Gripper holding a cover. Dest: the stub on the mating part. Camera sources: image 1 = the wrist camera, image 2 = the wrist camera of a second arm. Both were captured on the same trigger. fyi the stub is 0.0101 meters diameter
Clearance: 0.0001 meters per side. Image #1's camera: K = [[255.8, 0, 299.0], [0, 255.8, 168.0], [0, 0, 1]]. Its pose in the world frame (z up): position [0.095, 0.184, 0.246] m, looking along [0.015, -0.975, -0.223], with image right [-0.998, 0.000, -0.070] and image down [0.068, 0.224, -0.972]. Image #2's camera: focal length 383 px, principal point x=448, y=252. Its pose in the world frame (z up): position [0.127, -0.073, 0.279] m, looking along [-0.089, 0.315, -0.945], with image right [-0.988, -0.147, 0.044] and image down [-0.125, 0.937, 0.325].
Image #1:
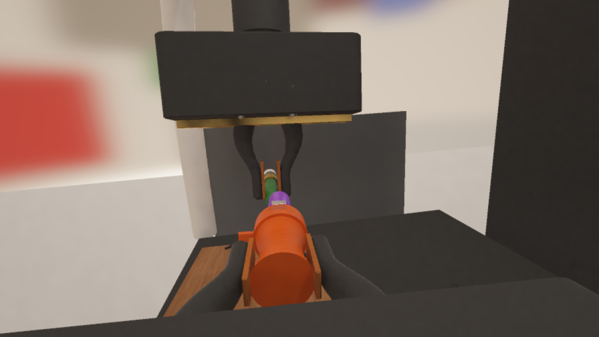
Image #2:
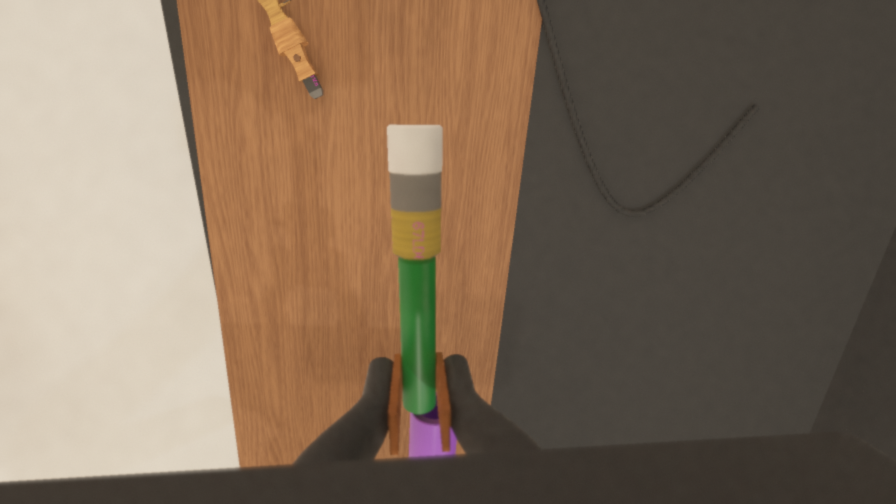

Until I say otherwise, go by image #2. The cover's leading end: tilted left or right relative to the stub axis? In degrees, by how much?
Right, 3 degrees
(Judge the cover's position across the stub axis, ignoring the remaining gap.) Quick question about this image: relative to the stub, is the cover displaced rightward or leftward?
It's displaced rightward.
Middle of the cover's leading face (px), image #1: x=279, y=201
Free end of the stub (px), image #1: x=272, y=201
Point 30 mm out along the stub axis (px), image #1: x=274, y=217
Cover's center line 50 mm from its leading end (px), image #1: x=280, y=231
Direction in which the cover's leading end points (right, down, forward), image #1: [-0.09, -0.20, 0.98]
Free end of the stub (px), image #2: x=419, y=406
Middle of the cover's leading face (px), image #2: x=434, y=407
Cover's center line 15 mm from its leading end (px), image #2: x=432, y=445
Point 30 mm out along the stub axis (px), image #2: x=420, y=480
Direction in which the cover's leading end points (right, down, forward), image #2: [0.06, -0.95, -0.30]
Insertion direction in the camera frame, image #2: [0.01, -0.95, -0.32]
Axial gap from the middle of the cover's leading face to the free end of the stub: 0.5 mm
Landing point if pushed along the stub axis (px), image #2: x=434, y=405
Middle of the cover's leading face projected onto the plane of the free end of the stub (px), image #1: x=279, y=200
